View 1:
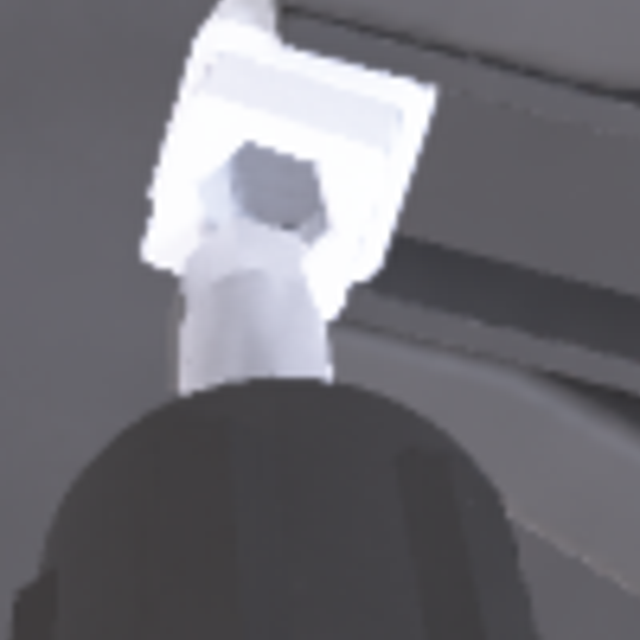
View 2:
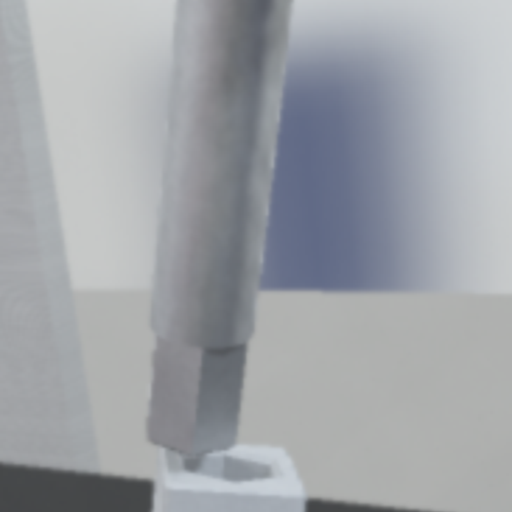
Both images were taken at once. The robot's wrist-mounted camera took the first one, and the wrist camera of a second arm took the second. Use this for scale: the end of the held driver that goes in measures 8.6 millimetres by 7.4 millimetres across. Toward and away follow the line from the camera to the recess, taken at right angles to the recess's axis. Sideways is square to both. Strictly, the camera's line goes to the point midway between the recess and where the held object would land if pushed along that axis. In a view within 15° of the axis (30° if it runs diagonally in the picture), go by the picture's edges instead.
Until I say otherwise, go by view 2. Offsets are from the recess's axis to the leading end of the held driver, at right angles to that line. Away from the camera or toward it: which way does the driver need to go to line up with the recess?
away
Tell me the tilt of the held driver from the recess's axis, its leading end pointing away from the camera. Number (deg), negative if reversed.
10
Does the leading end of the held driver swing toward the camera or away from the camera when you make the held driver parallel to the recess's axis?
toward
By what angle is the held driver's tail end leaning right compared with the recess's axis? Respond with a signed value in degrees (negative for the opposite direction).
1
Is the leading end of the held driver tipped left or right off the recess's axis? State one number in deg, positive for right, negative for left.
-1
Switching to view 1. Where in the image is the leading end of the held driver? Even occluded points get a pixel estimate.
[248, 275]
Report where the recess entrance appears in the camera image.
[262, 209]
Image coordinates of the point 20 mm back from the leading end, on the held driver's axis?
[260, 404]
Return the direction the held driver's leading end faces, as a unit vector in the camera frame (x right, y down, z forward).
[0.02, -0.43, 0.90]
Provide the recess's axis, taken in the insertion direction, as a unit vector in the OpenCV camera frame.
[0.19, -0.38, 0.90]
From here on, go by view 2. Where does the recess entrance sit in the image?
[229, 464]
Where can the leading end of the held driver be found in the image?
[190, 436]
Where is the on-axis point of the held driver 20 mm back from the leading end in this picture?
[213, 209]
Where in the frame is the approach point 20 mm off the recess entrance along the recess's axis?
[252, 230]
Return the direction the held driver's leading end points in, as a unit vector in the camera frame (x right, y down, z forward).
[-0.06, 0.89, 0.45]
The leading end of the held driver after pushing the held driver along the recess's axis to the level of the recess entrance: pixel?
[188, 463]
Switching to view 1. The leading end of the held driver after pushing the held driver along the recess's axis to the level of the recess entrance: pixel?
[253, 263]
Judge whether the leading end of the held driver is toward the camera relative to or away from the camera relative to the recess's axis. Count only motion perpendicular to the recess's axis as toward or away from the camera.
away
